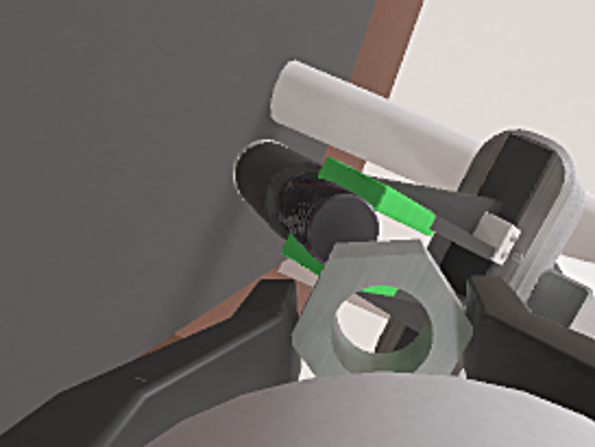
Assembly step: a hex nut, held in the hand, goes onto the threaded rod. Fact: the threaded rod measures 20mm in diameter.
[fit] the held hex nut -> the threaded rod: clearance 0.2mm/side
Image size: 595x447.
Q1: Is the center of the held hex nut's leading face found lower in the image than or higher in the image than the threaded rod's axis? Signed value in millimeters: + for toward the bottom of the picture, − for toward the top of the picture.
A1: 12.4
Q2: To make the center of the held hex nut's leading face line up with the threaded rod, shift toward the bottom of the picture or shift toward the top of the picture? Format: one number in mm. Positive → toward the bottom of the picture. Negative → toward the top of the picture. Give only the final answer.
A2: -12.4
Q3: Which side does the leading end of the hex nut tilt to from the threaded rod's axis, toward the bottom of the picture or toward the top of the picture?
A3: Down
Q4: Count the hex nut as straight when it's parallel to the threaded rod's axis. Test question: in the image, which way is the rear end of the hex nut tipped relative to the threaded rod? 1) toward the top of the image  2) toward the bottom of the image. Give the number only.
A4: 1
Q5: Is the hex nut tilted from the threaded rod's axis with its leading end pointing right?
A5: Yes
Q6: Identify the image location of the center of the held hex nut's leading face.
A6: (381, 311)
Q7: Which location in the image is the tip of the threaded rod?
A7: (344, 232)
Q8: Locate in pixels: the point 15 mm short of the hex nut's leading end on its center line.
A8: (381, 332)
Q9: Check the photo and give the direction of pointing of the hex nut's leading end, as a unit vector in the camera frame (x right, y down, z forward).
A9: [0.00, -0.27, 0.96]
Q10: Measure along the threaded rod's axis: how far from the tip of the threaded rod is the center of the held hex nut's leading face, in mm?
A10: 23.5 mm
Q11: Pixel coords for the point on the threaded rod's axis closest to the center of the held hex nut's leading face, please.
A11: (379, 258)
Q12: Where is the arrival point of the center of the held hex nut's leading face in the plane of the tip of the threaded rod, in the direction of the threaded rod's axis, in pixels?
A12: (347, 279)
